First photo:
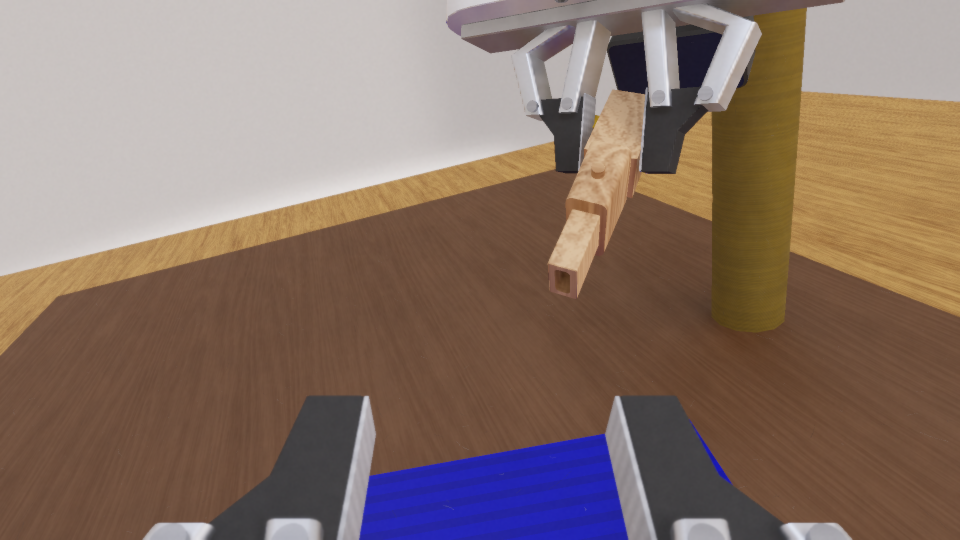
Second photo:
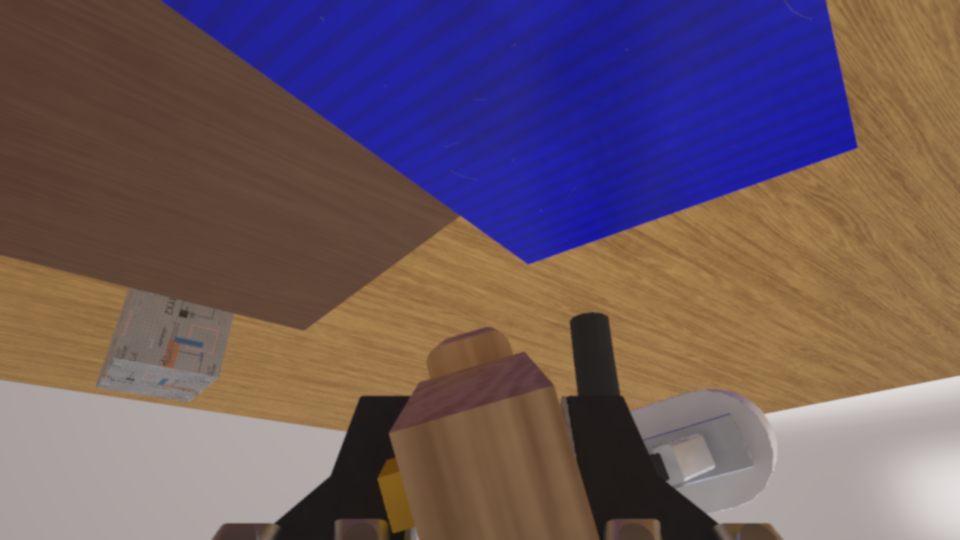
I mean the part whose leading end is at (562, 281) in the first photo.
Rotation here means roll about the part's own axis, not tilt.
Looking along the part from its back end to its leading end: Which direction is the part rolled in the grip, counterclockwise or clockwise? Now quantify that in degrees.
counterclockwise, 16°
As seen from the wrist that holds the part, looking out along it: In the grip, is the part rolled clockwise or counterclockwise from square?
counterclockwise
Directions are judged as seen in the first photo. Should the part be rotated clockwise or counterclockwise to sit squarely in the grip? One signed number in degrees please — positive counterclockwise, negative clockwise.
+16
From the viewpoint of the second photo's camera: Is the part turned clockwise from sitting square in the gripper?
no
